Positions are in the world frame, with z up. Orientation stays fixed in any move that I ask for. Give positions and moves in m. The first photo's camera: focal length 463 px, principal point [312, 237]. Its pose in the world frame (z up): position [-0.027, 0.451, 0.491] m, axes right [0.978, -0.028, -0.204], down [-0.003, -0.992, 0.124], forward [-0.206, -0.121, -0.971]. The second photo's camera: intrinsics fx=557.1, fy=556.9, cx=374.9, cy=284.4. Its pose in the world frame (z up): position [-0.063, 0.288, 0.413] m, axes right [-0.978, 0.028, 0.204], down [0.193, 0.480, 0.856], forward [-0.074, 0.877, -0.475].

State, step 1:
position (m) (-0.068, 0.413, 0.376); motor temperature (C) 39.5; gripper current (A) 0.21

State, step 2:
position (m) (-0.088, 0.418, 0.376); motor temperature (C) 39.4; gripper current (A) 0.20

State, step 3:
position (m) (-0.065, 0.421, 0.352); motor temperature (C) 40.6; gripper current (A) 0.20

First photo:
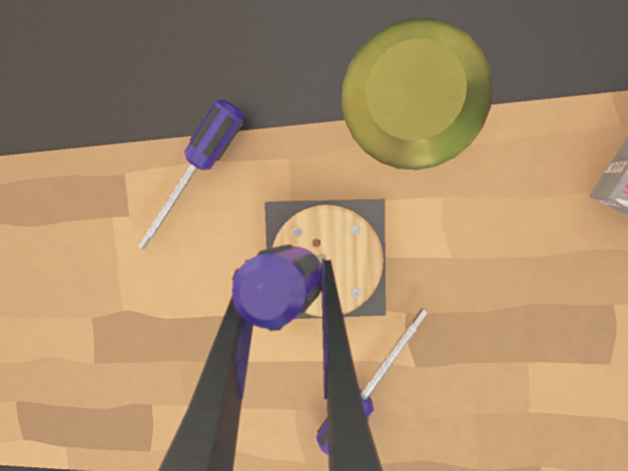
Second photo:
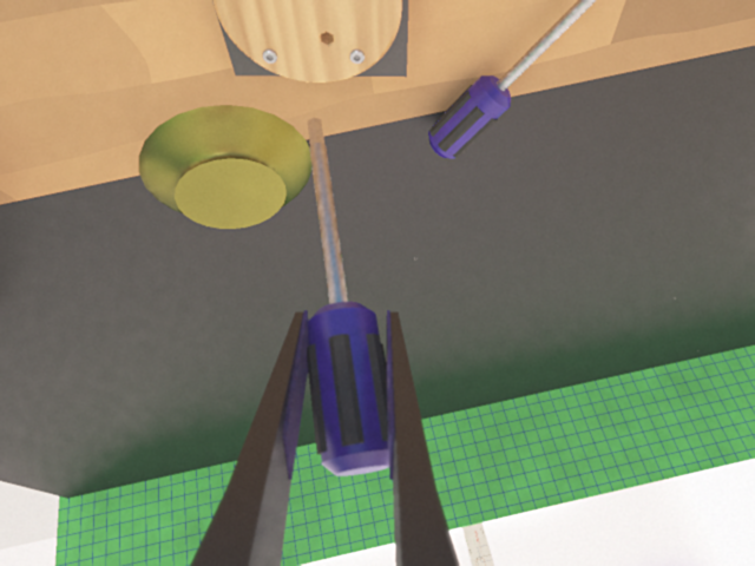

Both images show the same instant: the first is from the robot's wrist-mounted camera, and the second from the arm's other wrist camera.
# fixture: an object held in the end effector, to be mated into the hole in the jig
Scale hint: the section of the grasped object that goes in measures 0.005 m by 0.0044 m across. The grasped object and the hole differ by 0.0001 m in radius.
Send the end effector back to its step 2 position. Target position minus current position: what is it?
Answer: (-0.023, -0.003, 0.024)

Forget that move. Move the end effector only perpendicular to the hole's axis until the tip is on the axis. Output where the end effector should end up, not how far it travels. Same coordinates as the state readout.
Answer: (-0.065, 0.422, 0.352)
